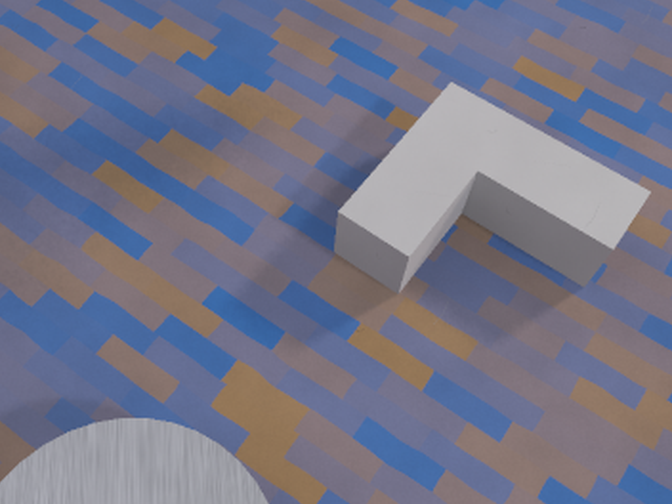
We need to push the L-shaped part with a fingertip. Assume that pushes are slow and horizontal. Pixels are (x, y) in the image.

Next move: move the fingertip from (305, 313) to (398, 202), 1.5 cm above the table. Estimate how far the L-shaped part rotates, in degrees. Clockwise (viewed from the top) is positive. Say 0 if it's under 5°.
14
